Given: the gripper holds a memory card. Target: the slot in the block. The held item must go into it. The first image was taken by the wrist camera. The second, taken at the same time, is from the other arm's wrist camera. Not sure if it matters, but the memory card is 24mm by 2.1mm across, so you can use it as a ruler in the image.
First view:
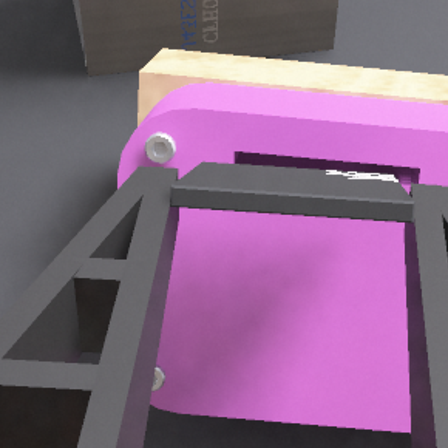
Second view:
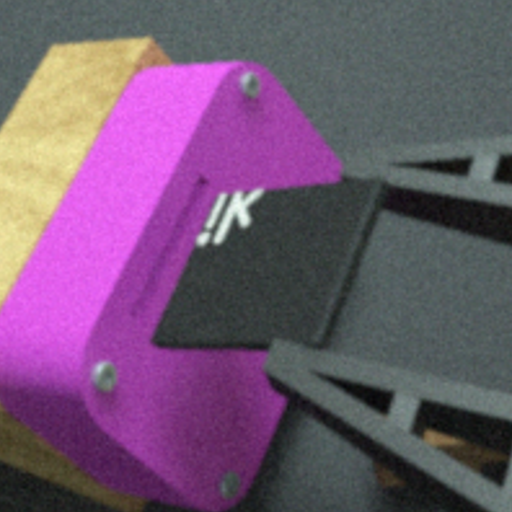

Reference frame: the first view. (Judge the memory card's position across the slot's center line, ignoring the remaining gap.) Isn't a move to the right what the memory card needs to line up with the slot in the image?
Yes

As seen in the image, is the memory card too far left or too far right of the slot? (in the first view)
Too far left

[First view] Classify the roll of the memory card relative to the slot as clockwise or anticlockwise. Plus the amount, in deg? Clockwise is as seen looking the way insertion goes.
anticlockwise, 1.4°

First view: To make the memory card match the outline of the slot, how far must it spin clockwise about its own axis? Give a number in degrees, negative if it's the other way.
1.4

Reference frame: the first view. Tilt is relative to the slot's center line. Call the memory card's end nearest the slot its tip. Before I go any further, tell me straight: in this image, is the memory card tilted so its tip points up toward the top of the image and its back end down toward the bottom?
No

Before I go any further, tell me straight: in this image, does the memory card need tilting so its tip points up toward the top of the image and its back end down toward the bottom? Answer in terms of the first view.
Yes
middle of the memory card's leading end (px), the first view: (297, 176)
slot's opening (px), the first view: (326, 168)
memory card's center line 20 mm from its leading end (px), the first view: (294, 192)
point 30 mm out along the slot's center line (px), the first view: (326, 236)
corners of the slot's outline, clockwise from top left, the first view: (234, 150), (420, 168), (418, 186), (233, 169)
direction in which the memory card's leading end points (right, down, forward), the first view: [-0.01, -0.20, 0.98]
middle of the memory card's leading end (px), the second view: (188, 270)
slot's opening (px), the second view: (171, 246)
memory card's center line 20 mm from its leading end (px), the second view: (287, 264)
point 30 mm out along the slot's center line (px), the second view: (340, 256)
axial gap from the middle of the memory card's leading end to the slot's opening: 0.5 cm
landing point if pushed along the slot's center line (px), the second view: (160, 268)
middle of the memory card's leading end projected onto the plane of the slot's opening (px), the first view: (298, 166)

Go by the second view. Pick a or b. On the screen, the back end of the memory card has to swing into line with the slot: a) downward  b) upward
a

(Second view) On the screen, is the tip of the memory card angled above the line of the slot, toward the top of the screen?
No

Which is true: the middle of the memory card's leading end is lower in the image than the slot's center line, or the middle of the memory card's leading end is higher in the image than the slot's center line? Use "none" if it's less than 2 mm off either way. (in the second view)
lower

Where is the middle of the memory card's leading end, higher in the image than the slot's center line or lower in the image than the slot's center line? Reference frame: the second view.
lower
